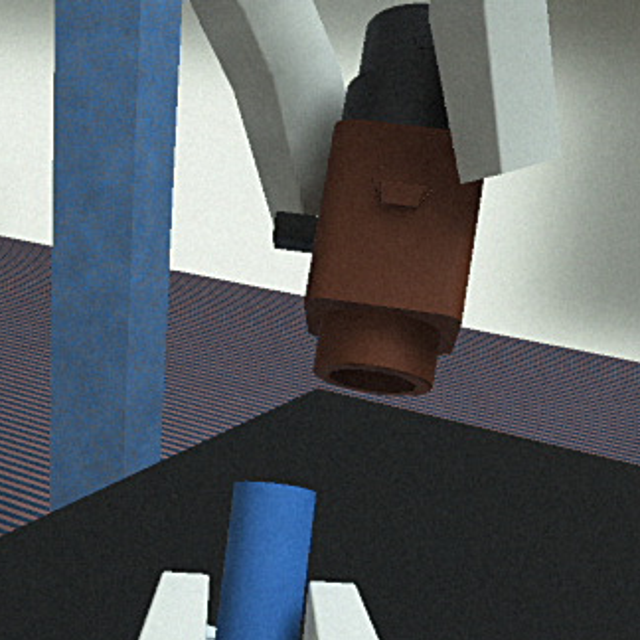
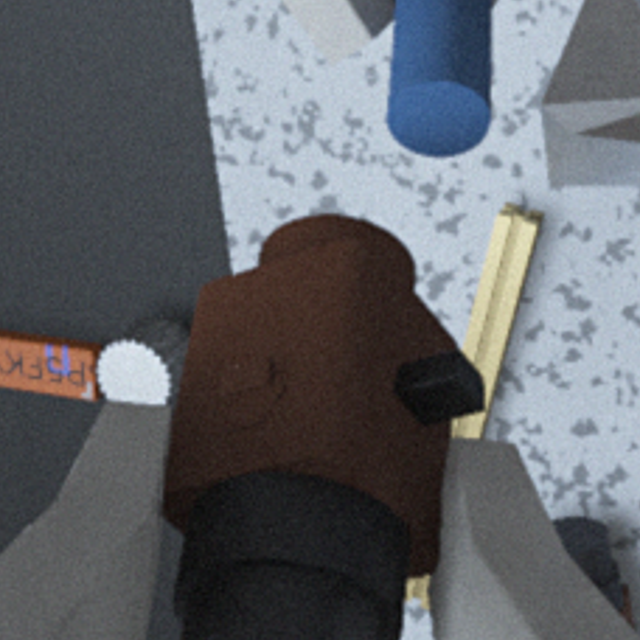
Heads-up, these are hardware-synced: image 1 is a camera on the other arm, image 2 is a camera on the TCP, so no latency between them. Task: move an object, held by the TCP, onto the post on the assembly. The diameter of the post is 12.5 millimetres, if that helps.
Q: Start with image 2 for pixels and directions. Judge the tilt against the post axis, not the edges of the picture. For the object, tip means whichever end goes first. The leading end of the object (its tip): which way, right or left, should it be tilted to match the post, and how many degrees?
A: Left, 2°
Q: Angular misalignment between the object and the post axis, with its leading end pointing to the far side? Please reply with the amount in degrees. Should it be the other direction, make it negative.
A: -2
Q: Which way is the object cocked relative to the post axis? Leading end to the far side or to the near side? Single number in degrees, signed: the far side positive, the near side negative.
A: -2
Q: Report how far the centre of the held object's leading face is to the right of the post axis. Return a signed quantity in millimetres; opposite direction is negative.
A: -11
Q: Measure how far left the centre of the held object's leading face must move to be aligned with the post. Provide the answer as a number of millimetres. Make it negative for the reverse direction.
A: -11
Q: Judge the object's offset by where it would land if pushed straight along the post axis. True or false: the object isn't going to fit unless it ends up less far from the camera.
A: True
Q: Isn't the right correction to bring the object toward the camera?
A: Yes
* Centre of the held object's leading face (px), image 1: [371, 381]
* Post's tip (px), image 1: [275, 488]
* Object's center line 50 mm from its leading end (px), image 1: [421, 78]
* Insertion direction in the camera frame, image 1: [-0.13, 0.98, -0.12]
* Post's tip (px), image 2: [438, 120]
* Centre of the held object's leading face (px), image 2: [337, 265]
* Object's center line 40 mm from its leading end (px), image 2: [294, 565]
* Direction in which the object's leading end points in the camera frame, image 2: [0.14, -0.75, 0.64]
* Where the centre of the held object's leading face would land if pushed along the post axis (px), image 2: [348, 157]
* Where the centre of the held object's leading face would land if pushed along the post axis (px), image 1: [358, 498]
